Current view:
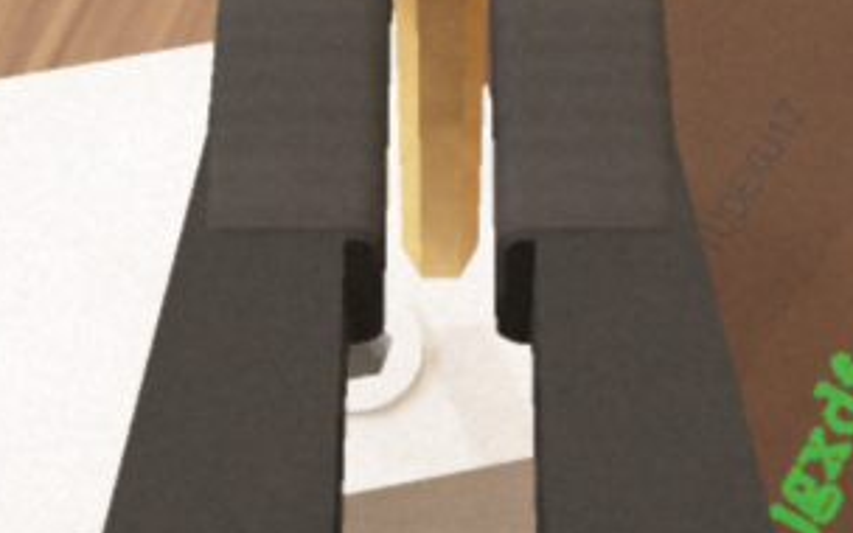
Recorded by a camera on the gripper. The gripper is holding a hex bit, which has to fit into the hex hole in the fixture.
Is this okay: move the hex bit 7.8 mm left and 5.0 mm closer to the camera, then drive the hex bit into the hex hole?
No. Tilt the hex bit's top 2 deg farther from the camera, pivoting on its tip. Turn it 12 deg counterclockwise, as seen from its top. Then make that move, and push it straight in.

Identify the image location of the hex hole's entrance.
(354, 346)

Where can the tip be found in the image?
(440, 249)

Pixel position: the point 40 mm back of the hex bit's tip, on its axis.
(440, 35)

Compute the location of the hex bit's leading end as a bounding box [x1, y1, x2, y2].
[409, 222, 471, 276]

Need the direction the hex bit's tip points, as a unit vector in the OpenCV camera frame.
[-0.02, 0.51, 0.86]

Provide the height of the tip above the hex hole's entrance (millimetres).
9.7 mm

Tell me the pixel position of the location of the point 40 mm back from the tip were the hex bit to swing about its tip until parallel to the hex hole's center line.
(446, 17)

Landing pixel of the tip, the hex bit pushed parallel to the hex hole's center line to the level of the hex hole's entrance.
(439, 295)

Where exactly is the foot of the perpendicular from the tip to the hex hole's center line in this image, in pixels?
(352, 301)

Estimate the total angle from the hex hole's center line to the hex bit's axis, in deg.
2 deg
